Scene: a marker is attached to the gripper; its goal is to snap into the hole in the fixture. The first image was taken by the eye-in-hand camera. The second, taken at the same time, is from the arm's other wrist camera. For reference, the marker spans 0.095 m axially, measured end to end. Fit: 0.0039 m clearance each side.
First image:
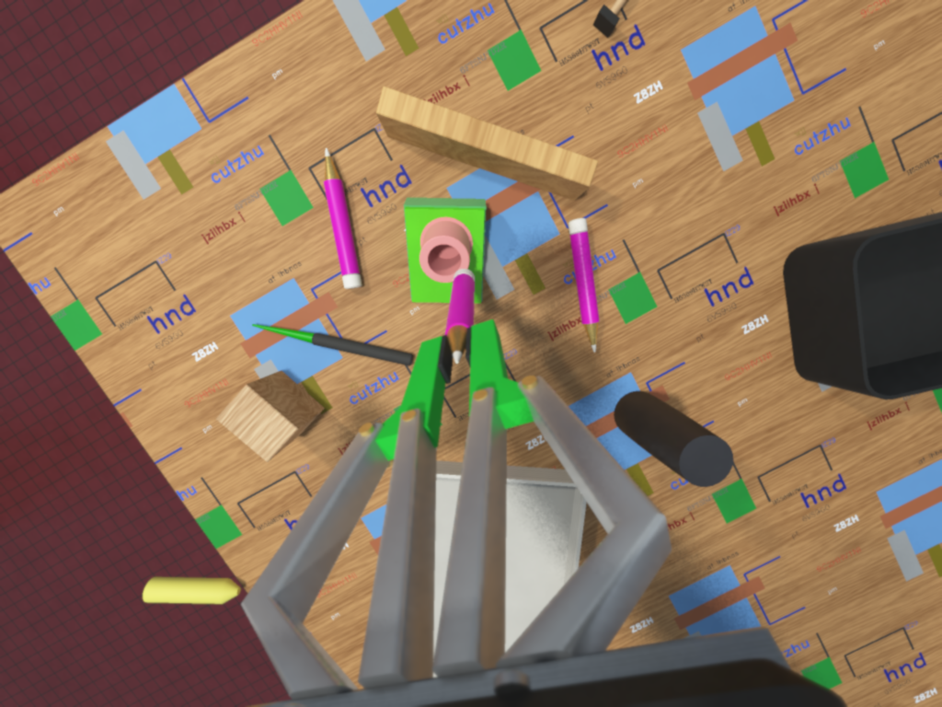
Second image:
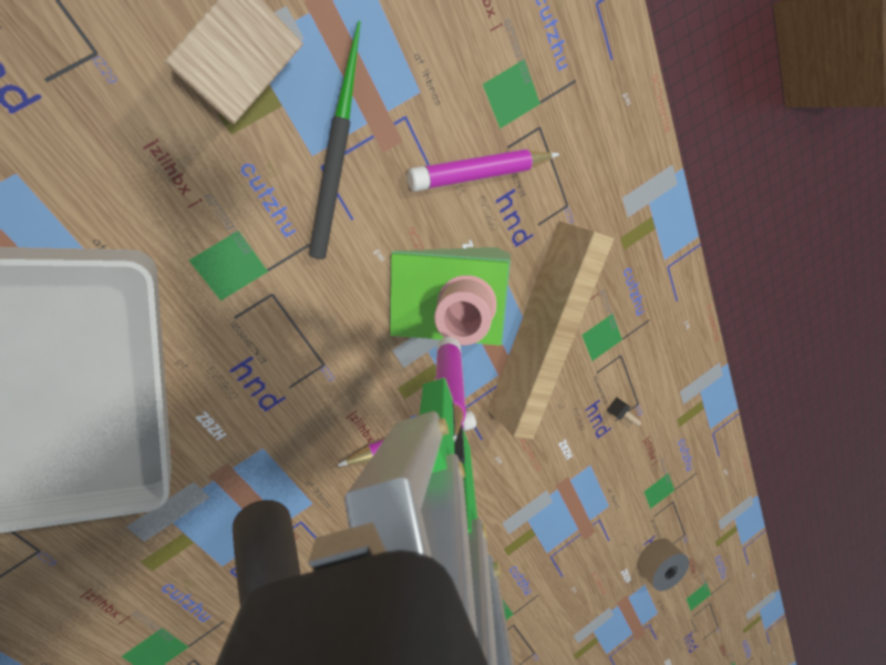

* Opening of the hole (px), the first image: [444, 260]
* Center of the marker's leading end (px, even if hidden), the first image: [464, 278]
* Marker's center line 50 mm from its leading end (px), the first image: [461, 313]
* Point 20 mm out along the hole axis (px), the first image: [442, 275]
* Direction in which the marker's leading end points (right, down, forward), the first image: [0.01, -0.50, 0.86]
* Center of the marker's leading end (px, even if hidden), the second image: [448, 347]
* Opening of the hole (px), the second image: [462, 319]
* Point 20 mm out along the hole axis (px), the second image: [459, 332]
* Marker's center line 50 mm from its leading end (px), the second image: [449, 389]
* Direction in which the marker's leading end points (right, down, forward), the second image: [0.00, -0.34, 0.94]
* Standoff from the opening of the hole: 12 mm
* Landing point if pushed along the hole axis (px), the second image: [451, 339]
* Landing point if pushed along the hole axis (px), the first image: [464, 269]
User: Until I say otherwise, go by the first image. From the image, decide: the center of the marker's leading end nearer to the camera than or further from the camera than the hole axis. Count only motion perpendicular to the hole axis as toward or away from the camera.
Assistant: Further
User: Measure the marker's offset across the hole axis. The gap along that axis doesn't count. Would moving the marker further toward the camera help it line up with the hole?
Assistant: Yes
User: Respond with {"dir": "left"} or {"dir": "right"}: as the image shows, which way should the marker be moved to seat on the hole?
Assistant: {"dir": "left"}
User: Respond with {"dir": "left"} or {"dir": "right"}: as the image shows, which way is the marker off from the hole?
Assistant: {"dir": "right"}
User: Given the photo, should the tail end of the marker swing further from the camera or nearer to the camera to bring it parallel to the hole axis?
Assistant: Further
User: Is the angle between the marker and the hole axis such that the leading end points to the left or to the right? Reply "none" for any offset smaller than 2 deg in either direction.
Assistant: none
